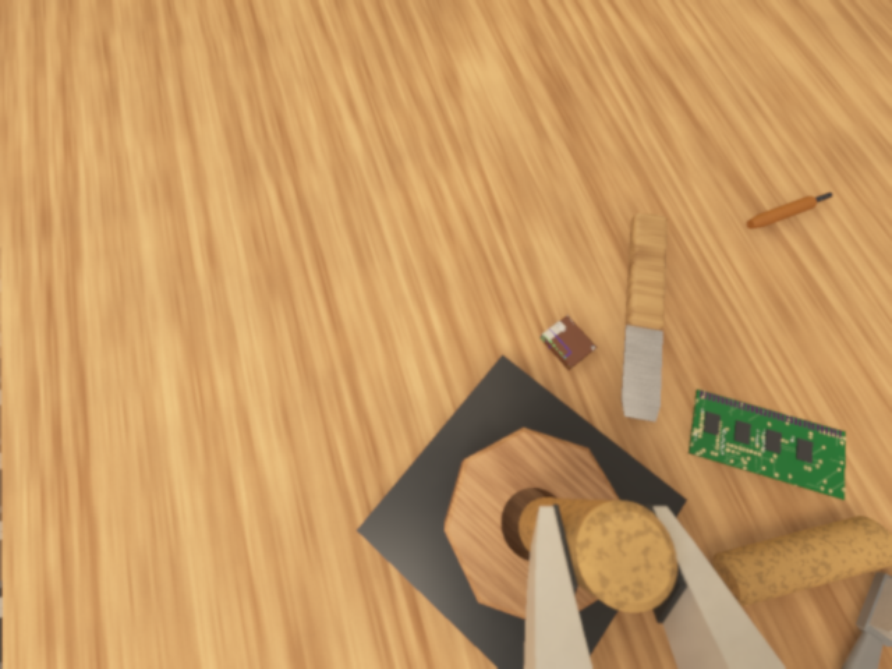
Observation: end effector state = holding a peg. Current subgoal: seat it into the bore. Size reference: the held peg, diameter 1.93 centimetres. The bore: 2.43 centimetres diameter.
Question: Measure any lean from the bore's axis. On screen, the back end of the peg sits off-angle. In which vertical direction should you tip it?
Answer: Down
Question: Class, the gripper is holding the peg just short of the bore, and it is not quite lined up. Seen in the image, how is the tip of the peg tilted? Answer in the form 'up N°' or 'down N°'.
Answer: down 2°
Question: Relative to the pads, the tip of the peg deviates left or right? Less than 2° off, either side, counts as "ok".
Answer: ok
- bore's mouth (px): (535, 524)
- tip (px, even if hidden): (546, 528)
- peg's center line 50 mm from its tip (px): (596, 544)
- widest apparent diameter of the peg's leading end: 51 px
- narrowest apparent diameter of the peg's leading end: 45 px
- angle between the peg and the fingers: 55°
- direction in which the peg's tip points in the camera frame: [-0.01, 0.35, 0.94]
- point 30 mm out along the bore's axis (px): (555, 535)
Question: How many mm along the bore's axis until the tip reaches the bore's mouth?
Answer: Hard to tell from nearly end-on: roughly 2 to 19 mm. A look from the side would settle it.
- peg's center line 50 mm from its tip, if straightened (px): (595, 553)
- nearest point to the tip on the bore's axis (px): (538, 526)
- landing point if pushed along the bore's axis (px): (542, 526)
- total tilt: 2°
